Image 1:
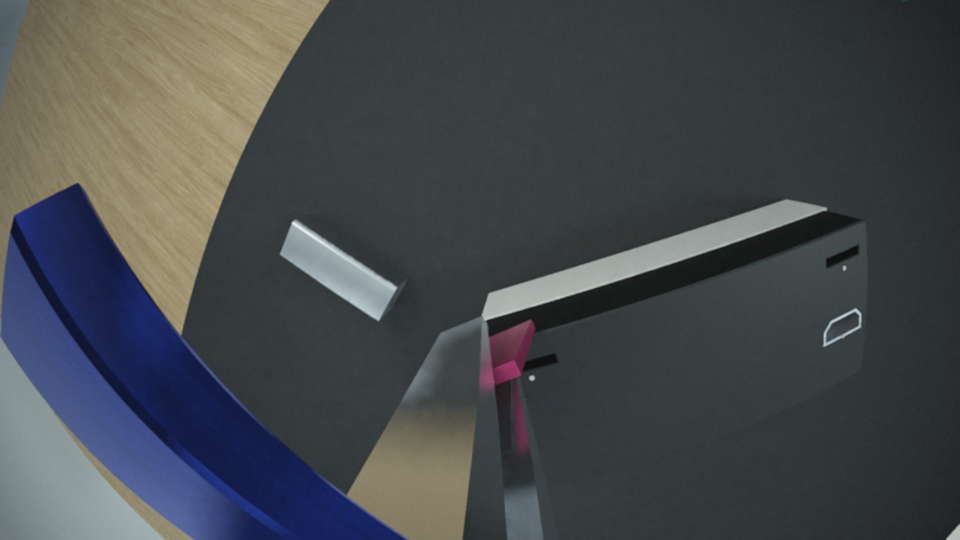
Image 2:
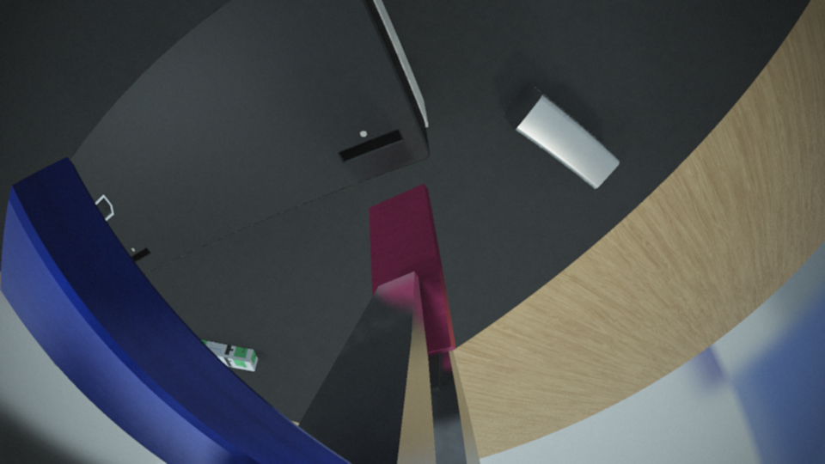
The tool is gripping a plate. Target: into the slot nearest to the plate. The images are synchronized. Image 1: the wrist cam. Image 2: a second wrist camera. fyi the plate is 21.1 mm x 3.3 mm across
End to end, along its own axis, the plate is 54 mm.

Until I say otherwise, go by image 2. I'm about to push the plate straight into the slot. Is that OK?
No. Swing the plate's rear end 6° left and 13° closer to the camera, pivoting on its tip. Twist it 8° clockwise, as seen from its rear end. Move the plate 10.8 mm left and 14.3 mm closer to the camera. Then slide it straight in.
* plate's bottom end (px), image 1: [504, 336]
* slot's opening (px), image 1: [528, 366]
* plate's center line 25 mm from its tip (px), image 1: [492, 353]
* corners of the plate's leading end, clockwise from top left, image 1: [474, 343], [531, 319], [535, 328], [478, 352]
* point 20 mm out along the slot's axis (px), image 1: [527, 395]
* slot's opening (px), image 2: [370, 146]
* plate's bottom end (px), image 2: [397, 198]
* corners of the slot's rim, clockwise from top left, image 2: [339, 153], [398, 130], [402, 140], [344, 162]
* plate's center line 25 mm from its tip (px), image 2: [404, 261]
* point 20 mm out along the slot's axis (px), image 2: [364, 177]
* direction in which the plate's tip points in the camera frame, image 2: [-0.10, -0.81, 0.58]
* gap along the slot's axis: 8.2 mm
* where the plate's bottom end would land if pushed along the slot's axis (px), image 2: [398, 185]
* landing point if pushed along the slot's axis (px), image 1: [506, 326]
